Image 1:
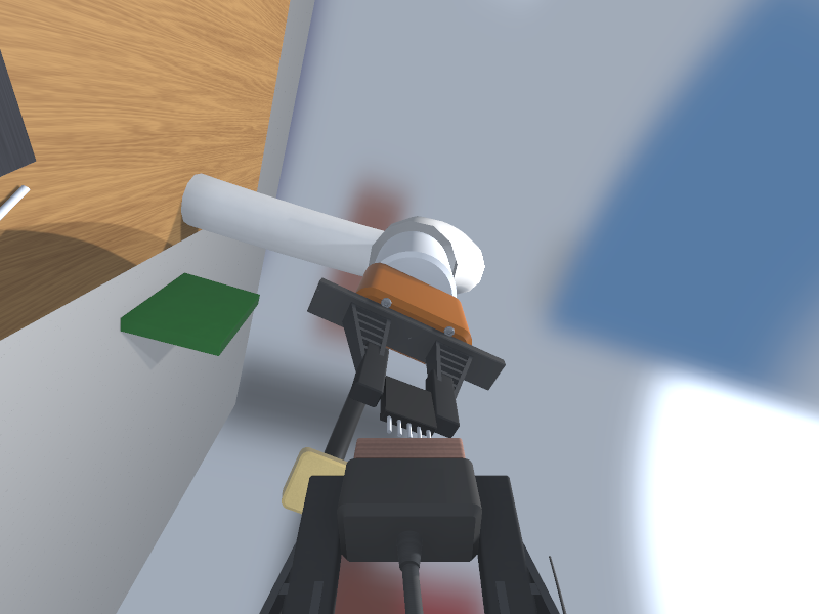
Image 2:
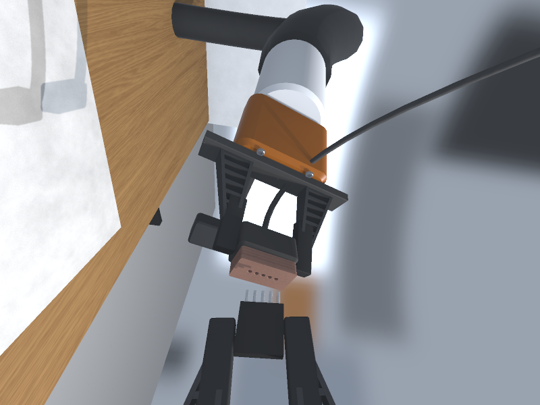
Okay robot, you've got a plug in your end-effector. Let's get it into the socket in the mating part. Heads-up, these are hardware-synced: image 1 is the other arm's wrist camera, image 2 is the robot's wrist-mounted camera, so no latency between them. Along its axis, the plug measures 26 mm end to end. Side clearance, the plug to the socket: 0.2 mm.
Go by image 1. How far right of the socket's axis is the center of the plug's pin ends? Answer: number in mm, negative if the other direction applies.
0

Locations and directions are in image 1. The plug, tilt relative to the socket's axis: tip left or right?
right

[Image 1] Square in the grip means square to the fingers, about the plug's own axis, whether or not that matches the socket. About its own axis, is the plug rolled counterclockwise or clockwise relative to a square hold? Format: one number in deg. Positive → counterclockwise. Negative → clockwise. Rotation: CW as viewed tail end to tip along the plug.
0

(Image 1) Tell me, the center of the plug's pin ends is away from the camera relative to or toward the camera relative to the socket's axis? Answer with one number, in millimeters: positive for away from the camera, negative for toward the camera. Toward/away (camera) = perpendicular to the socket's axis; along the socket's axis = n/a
0

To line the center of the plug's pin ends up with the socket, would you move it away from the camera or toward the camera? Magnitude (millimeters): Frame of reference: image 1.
0 mm

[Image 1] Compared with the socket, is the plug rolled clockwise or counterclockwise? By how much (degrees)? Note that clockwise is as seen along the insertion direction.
26 deg counterclockwise
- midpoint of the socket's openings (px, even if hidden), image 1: [409, 459]
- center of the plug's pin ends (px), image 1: [409, 438]
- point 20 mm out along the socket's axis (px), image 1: [409, 414]
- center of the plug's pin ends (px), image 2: [263, 291]
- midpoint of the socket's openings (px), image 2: [263, 275]
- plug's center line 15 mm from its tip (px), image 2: [260, 325]
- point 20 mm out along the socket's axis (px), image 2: [262, 317]
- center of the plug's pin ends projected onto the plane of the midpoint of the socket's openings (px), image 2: [263, 275]
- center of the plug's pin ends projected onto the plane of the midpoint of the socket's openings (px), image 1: [409, 459]
